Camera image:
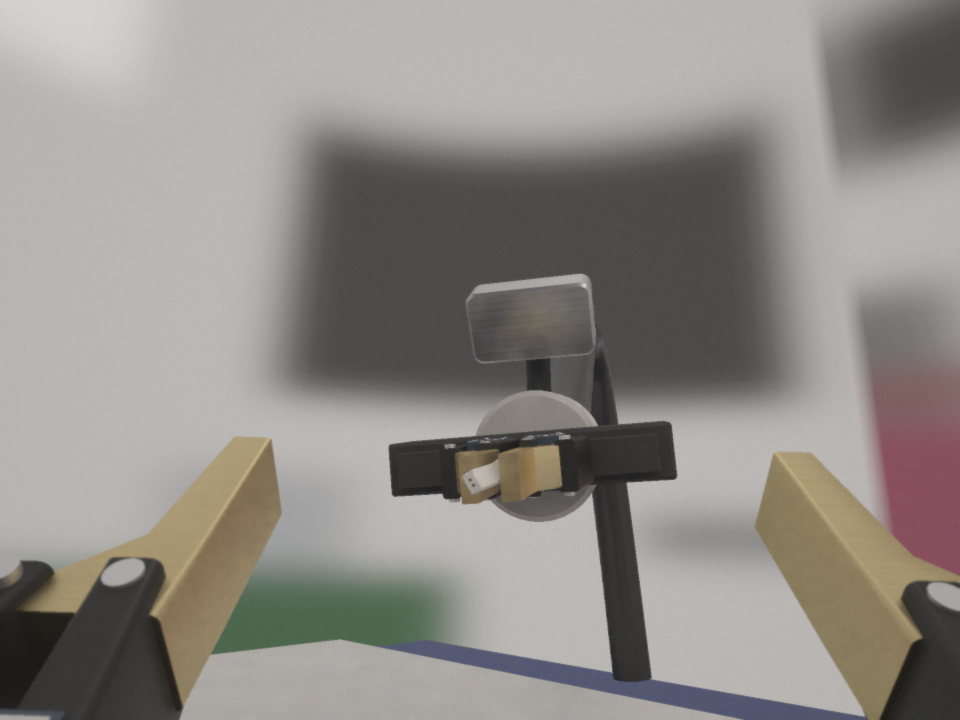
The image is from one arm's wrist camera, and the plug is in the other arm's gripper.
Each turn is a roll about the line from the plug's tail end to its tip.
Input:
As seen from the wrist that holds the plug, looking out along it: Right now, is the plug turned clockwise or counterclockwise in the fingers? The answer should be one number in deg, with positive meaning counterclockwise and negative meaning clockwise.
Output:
-29
